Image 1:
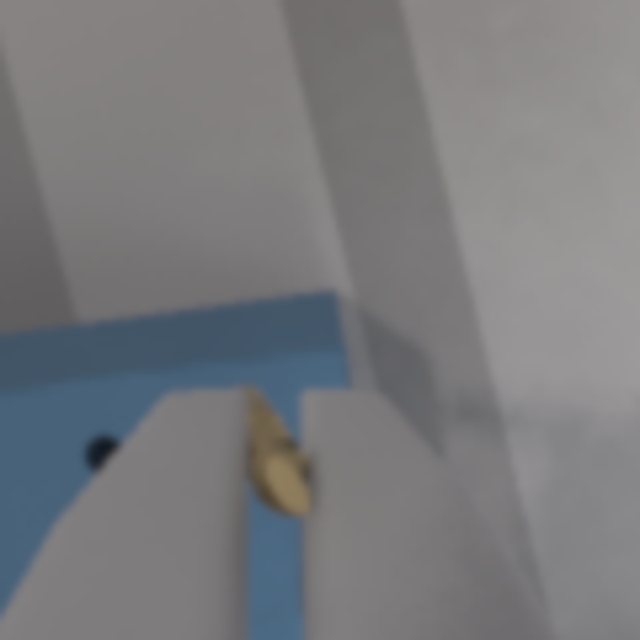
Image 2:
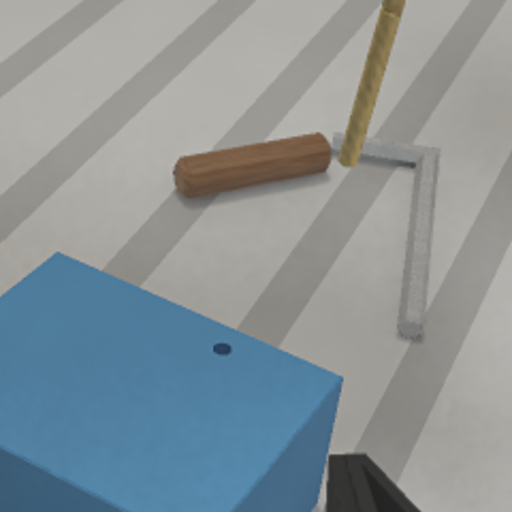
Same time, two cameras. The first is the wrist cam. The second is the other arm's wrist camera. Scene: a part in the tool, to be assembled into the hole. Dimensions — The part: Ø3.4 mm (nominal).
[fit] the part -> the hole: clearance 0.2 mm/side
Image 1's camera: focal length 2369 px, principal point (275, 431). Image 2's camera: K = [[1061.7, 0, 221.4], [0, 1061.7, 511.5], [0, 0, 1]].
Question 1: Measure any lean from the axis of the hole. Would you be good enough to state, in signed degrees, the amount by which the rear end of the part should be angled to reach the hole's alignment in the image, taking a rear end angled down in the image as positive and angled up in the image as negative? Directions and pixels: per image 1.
+7°

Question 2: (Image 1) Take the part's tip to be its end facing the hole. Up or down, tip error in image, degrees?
Down 7°

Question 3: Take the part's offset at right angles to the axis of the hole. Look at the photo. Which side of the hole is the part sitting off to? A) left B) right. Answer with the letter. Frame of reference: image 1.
B

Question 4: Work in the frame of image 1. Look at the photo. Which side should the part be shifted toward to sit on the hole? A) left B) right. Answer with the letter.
A

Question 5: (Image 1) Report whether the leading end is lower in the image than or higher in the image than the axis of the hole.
higher
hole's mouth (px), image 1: (104, 455)
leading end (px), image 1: (244, 408)
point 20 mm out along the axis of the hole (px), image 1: (87, 505)
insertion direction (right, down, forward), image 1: [0.00, -0.20, 0.98]
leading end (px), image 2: (347, 163)
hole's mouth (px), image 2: (222, 349)
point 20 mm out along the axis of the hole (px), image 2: (230, 263)
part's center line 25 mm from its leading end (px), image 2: (391, 11)
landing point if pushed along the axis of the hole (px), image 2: (314, 350)
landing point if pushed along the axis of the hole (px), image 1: (250, 323)

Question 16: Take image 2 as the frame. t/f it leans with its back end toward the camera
false

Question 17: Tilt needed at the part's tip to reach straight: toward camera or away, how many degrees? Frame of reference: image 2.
Away, 4°

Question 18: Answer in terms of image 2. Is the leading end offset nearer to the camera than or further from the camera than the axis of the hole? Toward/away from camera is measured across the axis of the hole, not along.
further

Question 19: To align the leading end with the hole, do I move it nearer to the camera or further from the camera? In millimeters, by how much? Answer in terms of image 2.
nearer, 3 mm
